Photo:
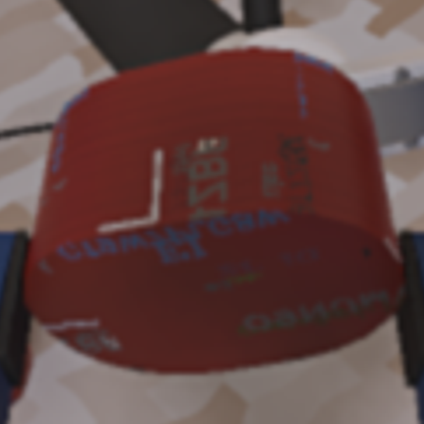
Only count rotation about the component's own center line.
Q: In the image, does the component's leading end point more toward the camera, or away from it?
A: Away
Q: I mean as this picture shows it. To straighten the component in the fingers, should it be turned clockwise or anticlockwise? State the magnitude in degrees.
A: Clockwise, 18°
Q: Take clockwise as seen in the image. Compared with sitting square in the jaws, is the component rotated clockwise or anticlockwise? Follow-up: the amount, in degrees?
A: Anticlockwise, 18°
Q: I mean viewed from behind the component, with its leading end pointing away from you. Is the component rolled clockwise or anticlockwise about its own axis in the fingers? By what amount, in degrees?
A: Anticlockwise, 18°
